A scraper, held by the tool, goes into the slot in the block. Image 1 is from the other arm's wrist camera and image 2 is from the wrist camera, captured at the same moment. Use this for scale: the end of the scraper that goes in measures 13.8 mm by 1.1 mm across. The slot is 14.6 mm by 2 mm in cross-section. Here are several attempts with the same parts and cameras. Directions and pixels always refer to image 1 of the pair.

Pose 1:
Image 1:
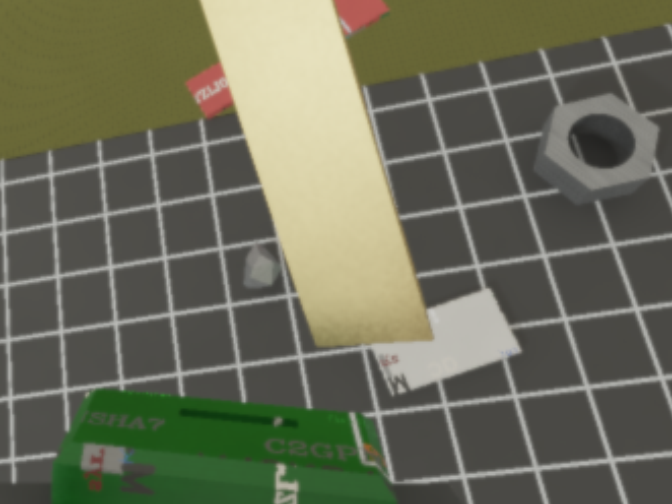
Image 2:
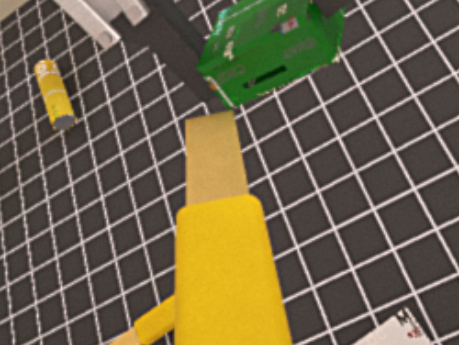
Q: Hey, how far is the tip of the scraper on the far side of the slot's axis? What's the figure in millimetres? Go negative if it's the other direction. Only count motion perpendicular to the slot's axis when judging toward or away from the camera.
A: -1

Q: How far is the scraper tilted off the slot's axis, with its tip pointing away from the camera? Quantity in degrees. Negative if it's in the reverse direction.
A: 6.1

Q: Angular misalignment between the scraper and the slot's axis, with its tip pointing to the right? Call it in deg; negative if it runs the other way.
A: 20.1
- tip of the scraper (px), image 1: (373, 342)
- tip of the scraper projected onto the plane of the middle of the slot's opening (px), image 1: (365, 440)

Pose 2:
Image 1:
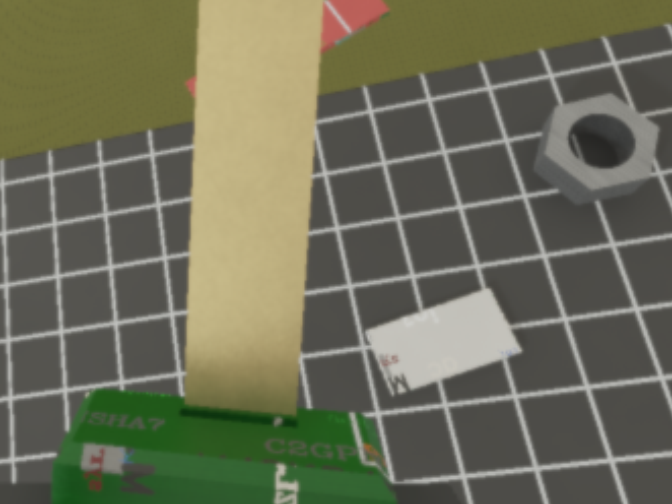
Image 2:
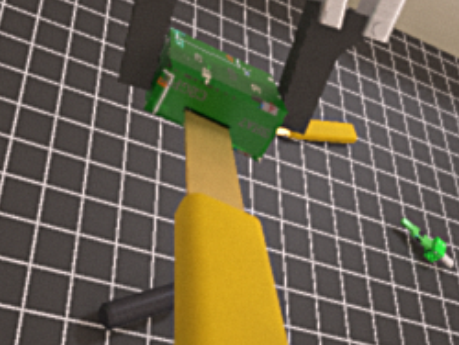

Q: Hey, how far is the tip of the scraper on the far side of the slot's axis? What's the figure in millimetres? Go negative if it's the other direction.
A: 0

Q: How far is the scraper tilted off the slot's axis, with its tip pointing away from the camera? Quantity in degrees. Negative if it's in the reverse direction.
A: 0.0

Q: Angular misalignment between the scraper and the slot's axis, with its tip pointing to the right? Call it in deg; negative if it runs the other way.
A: 0.0
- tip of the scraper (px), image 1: (239, 408)
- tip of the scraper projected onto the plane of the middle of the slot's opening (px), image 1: (239, 417)

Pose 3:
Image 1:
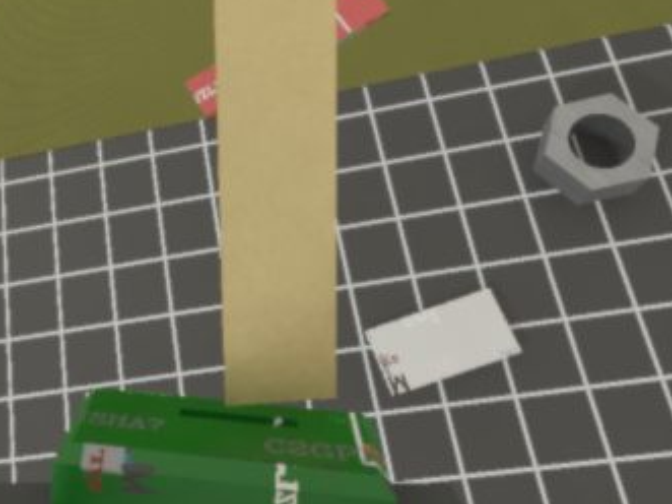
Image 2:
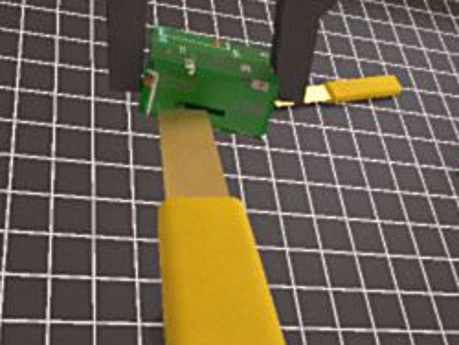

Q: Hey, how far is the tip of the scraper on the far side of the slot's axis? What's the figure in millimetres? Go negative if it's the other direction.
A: 1

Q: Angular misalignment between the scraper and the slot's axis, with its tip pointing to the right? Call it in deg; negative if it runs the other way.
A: 4.0
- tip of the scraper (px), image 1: (280, 400)
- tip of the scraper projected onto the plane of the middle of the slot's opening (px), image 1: (279, 418)

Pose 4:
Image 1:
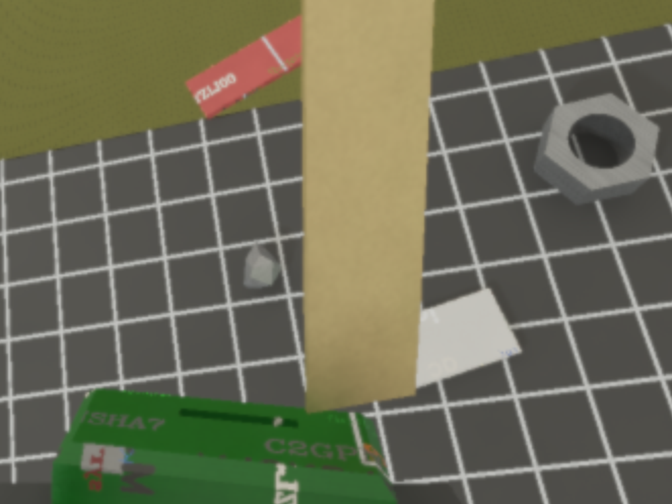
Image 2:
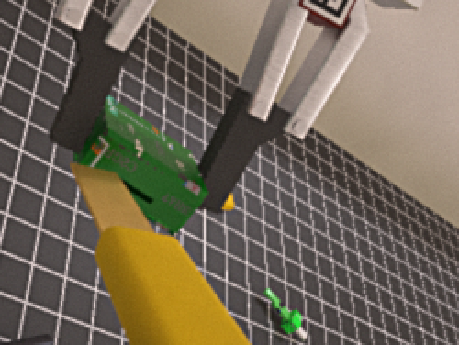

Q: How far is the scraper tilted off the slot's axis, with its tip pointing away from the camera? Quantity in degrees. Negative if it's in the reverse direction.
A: 9.3

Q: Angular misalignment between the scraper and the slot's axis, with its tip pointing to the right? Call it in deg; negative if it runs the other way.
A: 3.7
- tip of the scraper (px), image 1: (361, 402)
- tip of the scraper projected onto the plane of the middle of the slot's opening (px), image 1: (358, 430)
